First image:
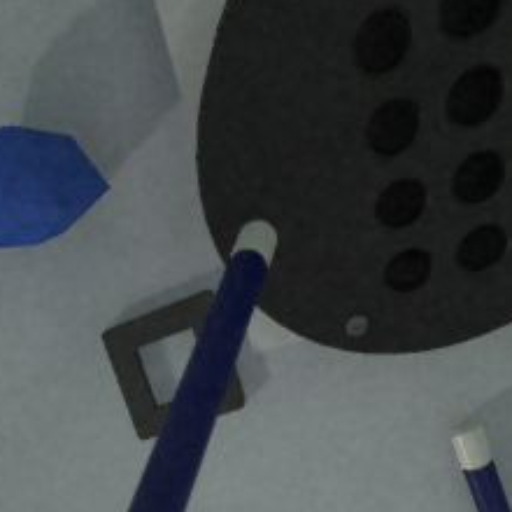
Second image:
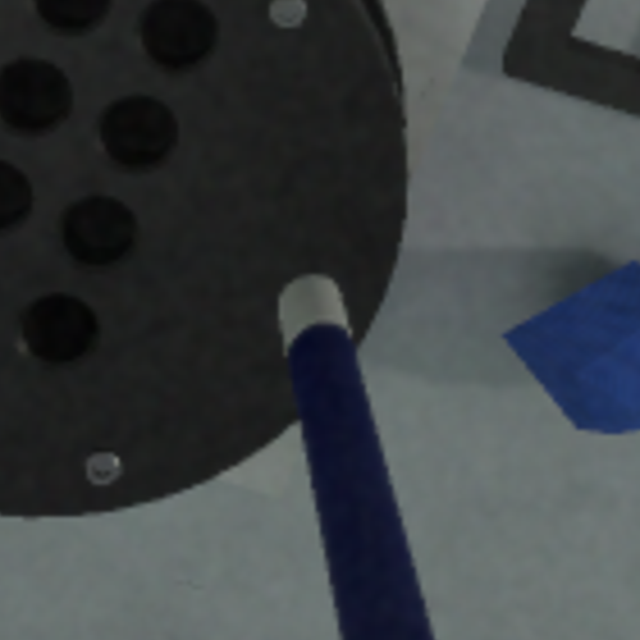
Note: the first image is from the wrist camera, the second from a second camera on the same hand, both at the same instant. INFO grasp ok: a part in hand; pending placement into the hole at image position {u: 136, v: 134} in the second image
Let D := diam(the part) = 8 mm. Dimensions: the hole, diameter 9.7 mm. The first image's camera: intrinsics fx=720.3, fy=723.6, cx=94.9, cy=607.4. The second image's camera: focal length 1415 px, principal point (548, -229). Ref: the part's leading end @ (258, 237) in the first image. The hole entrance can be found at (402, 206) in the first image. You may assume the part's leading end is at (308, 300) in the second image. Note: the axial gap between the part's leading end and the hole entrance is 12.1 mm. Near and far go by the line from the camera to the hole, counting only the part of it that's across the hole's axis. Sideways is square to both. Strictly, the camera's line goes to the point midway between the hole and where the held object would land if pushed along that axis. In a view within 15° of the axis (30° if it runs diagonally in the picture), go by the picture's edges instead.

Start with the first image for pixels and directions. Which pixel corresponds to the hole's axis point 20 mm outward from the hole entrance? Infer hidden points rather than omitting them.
(413, 245)
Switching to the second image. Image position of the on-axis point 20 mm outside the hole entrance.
(108, 196)
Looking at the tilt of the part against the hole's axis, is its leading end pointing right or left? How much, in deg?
left, 10°
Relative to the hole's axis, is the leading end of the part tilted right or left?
left
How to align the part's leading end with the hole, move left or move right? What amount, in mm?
left, 27 mm
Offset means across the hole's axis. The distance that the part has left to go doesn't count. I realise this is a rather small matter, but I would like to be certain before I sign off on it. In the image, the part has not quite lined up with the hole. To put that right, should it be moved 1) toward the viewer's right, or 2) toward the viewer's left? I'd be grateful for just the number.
2
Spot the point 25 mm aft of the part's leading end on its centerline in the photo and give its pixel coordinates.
(335, 413)
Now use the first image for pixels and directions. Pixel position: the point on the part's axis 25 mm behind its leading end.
(234, 302)
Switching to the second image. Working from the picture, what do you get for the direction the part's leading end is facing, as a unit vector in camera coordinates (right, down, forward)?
[-0.28, -0.16, 0.95]
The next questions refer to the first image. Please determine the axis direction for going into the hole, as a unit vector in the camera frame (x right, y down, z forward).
[0.16, -0.74, 0.65]
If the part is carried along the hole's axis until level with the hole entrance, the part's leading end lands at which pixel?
(259, 215)
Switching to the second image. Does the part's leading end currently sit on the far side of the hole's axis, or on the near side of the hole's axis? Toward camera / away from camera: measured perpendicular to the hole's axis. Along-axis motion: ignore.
far side
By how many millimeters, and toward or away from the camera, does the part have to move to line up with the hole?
12 mm toward the camera.
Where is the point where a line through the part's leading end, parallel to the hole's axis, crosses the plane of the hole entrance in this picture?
(313, 257)
